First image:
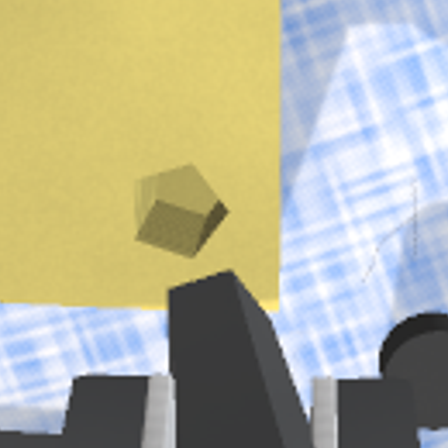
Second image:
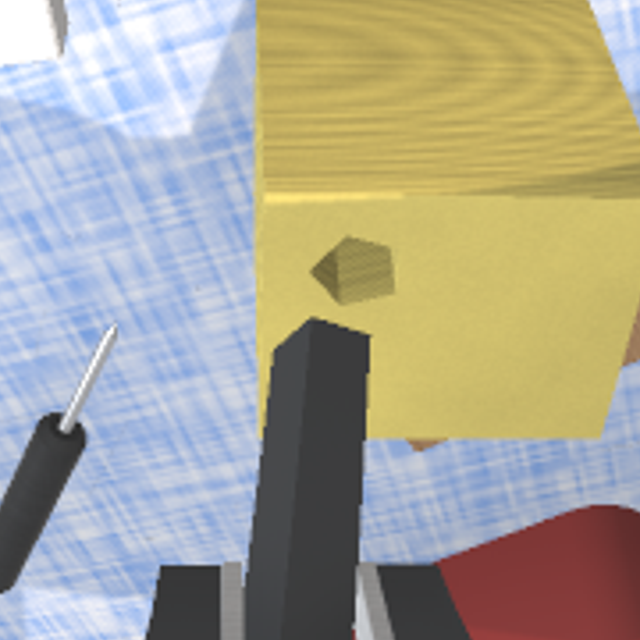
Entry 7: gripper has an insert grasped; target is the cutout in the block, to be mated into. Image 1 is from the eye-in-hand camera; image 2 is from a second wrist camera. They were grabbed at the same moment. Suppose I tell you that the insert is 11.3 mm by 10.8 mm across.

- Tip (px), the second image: [325, 353]

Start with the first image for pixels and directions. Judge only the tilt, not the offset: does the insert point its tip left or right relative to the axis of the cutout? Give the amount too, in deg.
Left, 6.2 degrees

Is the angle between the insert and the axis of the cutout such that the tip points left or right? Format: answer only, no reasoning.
Left
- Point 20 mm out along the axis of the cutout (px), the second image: [370, 384]
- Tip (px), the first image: [213, 319]

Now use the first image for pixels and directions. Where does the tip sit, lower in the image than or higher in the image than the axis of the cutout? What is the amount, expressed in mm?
Lower, 7 mm

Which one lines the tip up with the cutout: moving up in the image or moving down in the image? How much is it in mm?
Up, 7 mm
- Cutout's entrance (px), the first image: [176, 211]
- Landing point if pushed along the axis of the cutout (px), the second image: [316, 226]
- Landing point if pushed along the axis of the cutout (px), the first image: [224, 270]
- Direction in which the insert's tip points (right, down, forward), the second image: [0.11, -0.73, 0.68]
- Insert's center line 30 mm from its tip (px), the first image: [233, 412]
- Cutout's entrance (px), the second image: [358, 271]
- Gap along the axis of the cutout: 22 mm
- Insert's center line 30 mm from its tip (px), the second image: [307, 569]
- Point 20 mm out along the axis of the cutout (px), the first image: [160, 246]
